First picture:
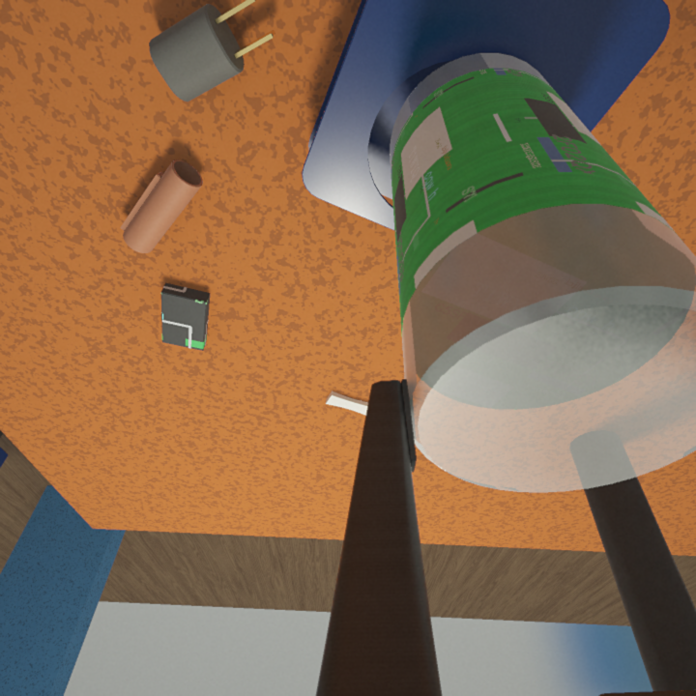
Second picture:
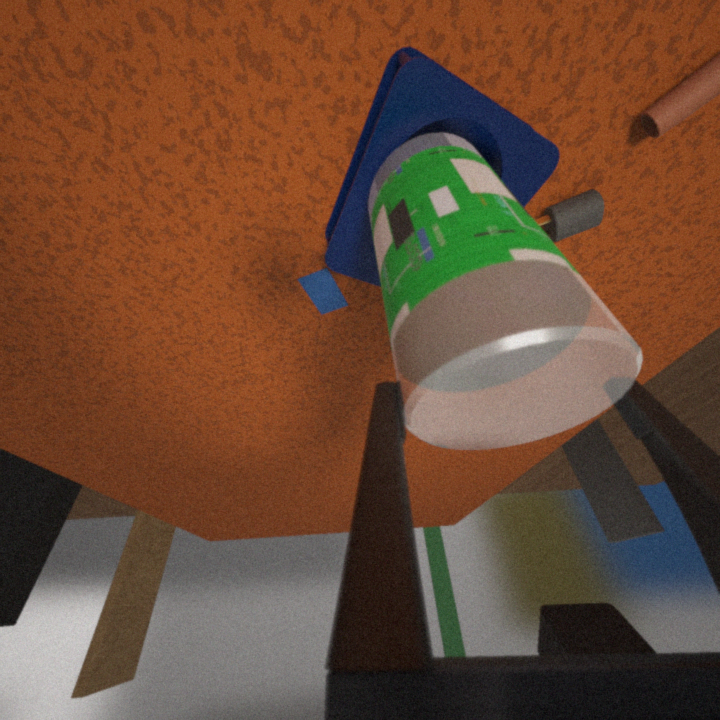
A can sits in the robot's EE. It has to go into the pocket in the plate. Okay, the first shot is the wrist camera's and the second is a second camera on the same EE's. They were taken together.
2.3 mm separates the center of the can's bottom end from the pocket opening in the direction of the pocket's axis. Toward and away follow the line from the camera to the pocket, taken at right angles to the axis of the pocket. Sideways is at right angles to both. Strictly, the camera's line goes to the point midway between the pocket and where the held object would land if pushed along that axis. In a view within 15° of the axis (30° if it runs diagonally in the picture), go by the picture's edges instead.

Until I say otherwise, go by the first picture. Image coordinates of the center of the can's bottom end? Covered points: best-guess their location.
(470, 145)

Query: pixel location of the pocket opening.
(448, 152)

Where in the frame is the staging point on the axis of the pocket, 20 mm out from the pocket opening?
(454, 174)

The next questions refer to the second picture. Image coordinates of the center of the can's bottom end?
(425, 200)

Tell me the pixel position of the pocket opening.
(440, 191)

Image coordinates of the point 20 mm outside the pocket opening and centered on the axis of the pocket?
(448, 208)

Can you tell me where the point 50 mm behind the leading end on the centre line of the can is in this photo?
(446, 249)

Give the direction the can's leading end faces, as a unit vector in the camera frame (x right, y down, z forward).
[-0.06, -0.78, 0.62]

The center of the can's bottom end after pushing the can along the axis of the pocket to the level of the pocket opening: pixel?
(424, 198)

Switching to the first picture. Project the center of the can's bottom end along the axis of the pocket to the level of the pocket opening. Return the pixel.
(470, 143)
